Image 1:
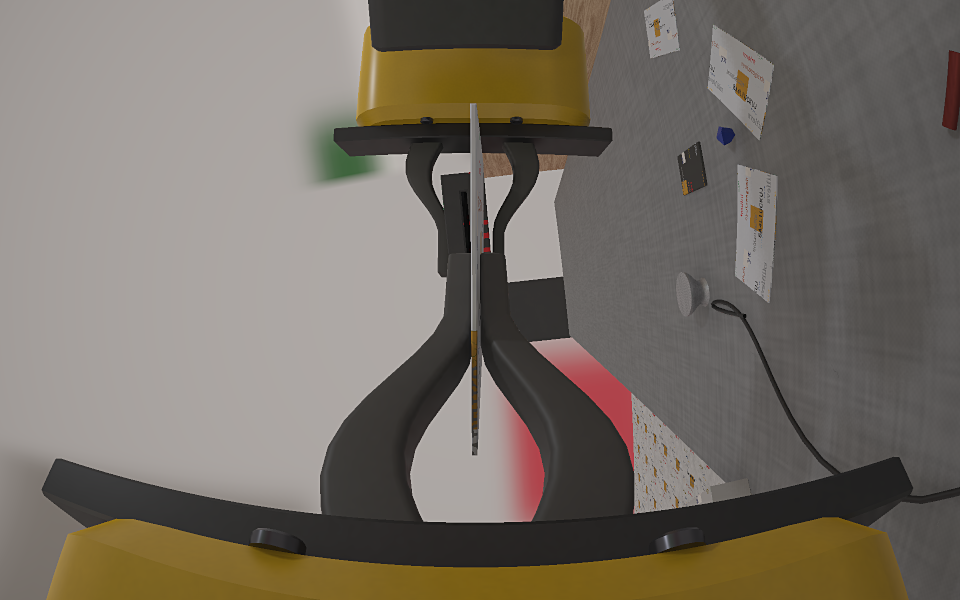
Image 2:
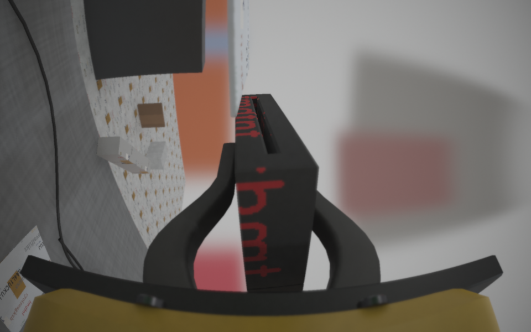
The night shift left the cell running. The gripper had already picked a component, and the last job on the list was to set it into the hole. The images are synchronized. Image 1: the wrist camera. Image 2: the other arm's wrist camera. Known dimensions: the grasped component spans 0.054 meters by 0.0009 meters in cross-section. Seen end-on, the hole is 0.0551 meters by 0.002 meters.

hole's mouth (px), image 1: [470, 267]
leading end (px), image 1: [482, 245]
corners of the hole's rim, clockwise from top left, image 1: [460, 192], [466, 192], [480, 338], [475, 339]
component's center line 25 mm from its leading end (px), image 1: [481, 252]
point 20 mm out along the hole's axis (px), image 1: [470, 279]
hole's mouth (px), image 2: [260, 115]
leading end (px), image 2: [243, 81]
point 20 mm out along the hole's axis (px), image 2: [258, 48]
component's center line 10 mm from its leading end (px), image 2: [243, 42]
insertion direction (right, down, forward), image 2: [0.02, 0.89, 0.45]
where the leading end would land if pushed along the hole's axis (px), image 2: [245, 125]
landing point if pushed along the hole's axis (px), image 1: [481, 241]
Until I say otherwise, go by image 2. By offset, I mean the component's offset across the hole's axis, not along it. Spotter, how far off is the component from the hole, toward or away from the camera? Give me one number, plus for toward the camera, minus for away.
+10 mm
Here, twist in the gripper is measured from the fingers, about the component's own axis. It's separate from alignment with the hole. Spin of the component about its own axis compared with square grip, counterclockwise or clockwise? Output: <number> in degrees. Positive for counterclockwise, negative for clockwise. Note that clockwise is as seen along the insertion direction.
0
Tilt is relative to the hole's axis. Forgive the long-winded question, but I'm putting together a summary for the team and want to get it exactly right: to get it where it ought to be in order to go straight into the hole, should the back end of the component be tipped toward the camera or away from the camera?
Away
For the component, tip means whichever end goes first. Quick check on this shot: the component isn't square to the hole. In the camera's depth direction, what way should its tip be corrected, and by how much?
Toward the camera, 3°
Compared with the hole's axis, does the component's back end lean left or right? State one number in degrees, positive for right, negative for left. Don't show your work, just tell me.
1
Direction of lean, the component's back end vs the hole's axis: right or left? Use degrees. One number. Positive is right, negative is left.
1
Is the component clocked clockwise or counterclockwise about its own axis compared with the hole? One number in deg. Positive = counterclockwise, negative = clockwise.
-5
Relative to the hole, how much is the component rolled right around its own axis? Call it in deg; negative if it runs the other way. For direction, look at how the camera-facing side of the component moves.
-5
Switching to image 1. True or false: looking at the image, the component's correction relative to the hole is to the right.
False
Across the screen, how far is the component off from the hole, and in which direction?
4 mm to the right
